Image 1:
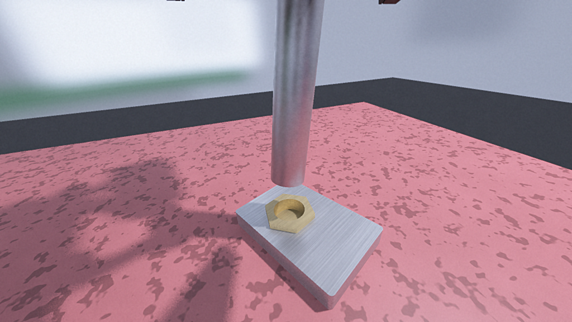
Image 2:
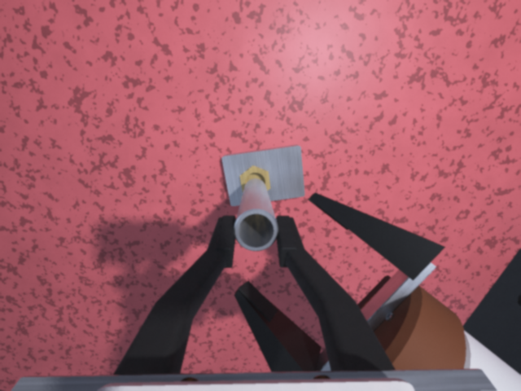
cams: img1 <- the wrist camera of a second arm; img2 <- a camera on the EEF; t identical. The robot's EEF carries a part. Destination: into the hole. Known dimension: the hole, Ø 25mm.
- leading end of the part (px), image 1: (287, 178)
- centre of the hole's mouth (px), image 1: (289, 209)
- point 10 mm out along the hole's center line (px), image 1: (288, 199)
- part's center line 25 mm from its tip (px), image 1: (289, 146)
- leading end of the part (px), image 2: (255, 189)
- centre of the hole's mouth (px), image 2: (255, 182)
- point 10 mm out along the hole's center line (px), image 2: (255, 184)
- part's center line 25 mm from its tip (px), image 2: (255, 193)
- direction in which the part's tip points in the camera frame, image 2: [-0.03, -0.18, 0.98]
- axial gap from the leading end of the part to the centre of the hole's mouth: 30 mm
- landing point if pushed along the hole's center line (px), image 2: (255, 182)
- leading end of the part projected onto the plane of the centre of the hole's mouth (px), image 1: (289, 209)
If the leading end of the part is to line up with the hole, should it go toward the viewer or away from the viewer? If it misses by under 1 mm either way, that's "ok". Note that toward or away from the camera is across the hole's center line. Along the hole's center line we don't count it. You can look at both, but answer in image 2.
ok
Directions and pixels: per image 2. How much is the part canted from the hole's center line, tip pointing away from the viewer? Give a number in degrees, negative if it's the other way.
7
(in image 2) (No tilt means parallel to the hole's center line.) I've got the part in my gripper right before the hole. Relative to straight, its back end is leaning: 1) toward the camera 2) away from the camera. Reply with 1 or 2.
1
